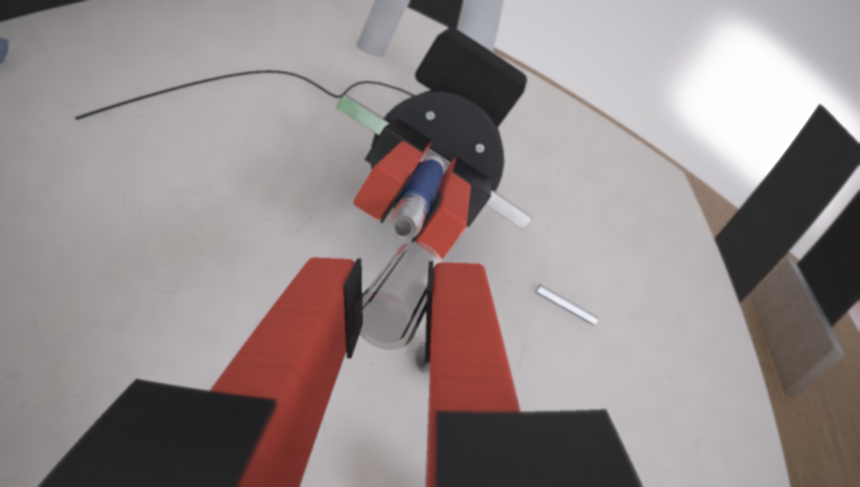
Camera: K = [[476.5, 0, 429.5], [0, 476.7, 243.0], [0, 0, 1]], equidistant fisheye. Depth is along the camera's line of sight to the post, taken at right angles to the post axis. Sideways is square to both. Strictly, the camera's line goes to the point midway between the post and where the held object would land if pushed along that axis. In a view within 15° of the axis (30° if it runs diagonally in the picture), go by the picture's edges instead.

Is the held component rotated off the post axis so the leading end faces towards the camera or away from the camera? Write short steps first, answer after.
If it were straight, the held component would be seen about 25° from end-on
It's seen about 28° from end-on
Its tail end leans 28 - 25 = 3° away from the camera, so its leading end points towards the camera
Answer: towards

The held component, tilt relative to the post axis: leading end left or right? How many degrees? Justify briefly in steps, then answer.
Leading end at x=417, y=266
30 mm back along its center line: x=386, y=317
If it were straight, that would be at x=400, y=318
The difference has a component of 13.3 px left
At about 4.29 px/mm, that's 13.3 / 4.29 = 3.1 mm
Its tail end leans asin(3.1 / 30) = 6° that way, so its leading end points right
Answer: right, 6 degrees

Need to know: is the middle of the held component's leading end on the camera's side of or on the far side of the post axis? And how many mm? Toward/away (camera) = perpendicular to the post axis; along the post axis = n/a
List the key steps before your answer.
Leading end at x=417, y=266, post at x=402, y=228
Gap along the axis ≈ 20.5 mm
Pushed straight on, it lands at x=425, y=241
Its miss has a component of 4.2 px away from the camera
Scale that way ≈ 2.84 px/mm
Offset = 4.2 / 2.84 = 1.5 mm
Answer: far side, 1.5 mm

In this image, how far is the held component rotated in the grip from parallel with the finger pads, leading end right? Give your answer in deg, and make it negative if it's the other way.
11
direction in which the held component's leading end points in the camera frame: [0.22, -0.35, 0.91]
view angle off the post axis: 21 degrees
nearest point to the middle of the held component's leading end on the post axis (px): x=391, y=251
